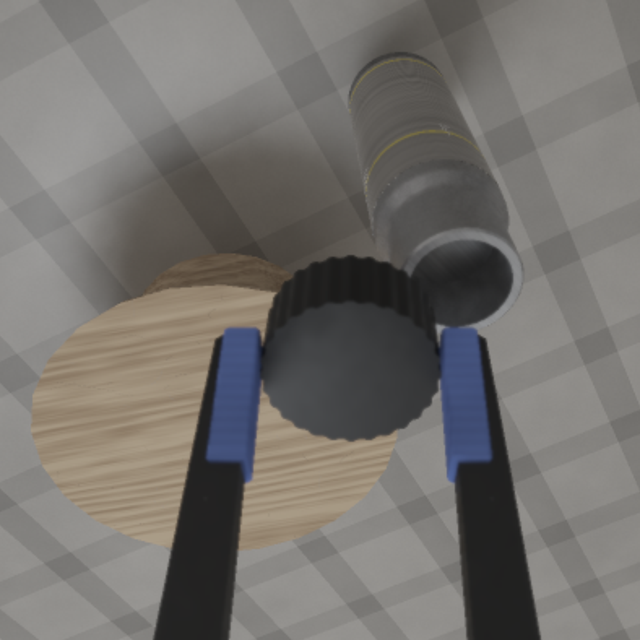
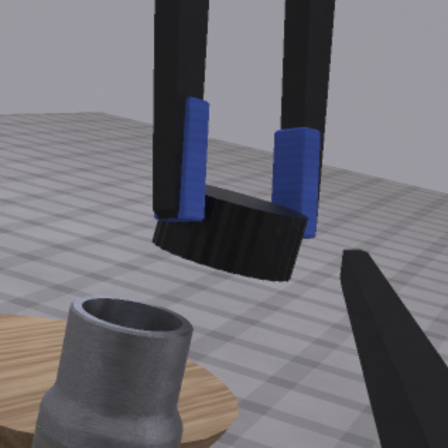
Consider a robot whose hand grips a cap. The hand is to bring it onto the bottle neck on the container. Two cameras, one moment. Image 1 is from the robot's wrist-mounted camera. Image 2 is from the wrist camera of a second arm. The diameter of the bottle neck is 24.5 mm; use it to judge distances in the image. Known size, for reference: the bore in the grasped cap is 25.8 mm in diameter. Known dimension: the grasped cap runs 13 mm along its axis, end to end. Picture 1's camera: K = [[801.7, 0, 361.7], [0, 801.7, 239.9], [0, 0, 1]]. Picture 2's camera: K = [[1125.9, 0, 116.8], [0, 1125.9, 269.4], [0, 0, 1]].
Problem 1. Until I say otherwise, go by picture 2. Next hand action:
Tilt the cap's tail end 4° left and 3° to the near side, pivoting on its leading end. Move the cap 15.0 mm left and 15.6 mm to the near side. Then guide it straight on.
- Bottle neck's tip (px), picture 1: (461,284)
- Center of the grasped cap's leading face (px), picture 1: (351,326)
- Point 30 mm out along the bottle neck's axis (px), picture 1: (498,392)
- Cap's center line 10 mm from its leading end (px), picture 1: (350,362)
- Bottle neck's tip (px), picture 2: (132,314)
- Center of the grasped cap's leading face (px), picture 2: (220,259)
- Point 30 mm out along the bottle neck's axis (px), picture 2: (162,163)
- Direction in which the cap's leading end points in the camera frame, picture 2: [-0.26, 0.95, 0.17]
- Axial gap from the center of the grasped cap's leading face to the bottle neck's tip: 11.0 mm
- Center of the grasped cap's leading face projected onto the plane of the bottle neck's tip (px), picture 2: (209,310)
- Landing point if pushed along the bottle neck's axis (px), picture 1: (346,290)

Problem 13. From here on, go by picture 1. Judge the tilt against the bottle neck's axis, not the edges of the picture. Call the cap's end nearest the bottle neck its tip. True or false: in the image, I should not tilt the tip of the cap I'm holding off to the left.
False

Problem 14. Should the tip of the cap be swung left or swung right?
It should be swung left.
